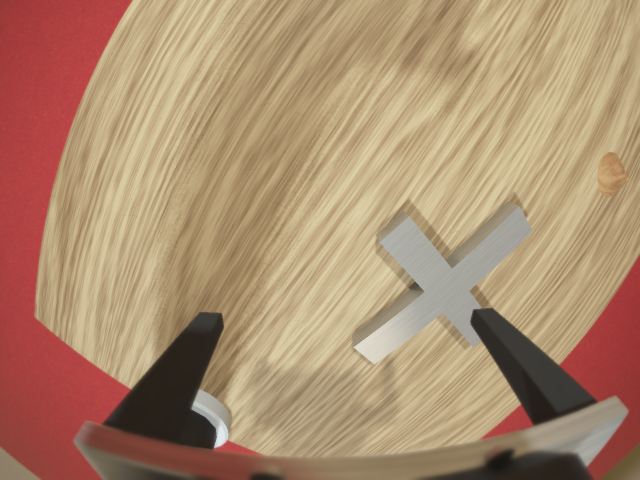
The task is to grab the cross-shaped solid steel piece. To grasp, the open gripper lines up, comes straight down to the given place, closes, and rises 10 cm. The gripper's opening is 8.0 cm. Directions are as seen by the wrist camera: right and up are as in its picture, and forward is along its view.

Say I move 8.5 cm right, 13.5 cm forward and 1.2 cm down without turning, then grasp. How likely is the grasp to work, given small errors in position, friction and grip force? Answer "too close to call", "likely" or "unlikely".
likely

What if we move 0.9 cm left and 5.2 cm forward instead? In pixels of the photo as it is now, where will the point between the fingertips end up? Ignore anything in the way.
(321, 293)

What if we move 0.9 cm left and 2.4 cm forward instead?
(320, 305)
